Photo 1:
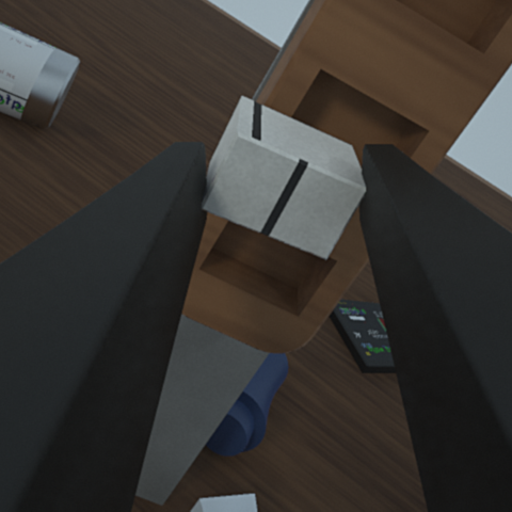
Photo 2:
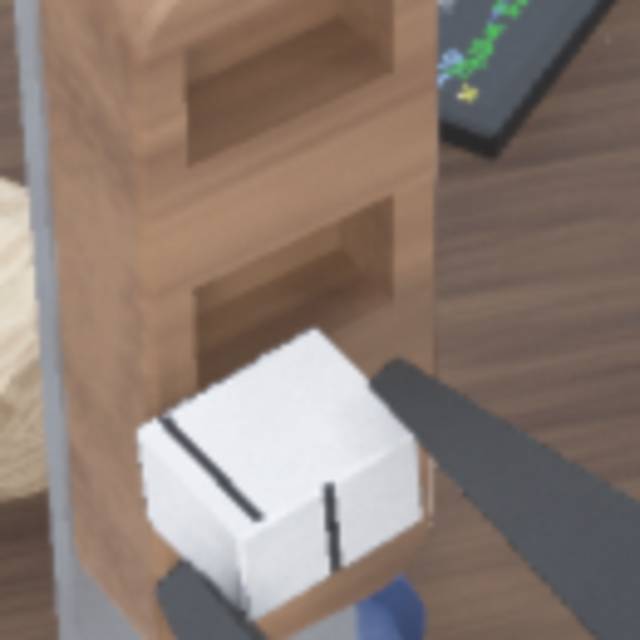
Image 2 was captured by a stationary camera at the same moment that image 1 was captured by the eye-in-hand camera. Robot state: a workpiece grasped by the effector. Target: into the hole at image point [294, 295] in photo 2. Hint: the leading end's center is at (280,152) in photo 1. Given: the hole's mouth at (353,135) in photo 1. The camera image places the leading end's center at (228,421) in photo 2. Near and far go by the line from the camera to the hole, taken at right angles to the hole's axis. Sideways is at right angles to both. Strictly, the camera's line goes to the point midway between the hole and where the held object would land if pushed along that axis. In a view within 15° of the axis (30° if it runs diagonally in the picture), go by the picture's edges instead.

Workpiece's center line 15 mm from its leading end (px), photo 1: (283,183)
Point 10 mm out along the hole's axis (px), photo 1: (358,152)
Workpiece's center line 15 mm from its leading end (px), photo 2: (301,496)
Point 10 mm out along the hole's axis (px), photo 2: (341,346)
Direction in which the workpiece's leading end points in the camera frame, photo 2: [-0.59, -0.60, 0.53]
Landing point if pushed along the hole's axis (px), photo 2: (205,395)
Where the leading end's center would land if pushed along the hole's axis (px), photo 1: (281,144)
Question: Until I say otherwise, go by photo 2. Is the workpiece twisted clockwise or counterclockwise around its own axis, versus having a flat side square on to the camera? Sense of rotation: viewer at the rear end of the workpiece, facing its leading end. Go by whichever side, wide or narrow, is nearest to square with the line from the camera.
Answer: Clockwise
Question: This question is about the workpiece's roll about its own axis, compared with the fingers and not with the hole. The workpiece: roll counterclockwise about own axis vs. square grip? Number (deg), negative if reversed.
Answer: -25
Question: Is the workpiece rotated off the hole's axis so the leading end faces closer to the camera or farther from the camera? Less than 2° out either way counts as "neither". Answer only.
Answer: neither
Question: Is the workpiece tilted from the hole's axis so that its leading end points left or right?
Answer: Left
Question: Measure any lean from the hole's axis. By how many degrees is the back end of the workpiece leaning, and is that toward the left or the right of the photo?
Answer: 2°, toward the right.
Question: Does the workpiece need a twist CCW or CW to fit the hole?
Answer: It needs a 4° twist CW.
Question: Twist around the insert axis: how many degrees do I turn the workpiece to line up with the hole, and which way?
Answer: 4°, clockwise
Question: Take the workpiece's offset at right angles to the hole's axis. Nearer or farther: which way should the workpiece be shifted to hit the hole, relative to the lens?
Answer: Nearer
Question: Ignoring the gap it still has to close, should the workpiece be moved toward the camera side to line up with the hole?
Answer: Yes
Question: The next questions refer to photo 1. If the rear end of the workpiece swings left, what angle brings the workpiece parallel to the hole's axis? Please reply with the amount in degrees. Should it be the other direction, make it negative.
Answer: +2
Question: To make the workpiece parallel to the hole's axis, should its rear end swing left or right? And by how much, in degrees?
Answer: 2° left
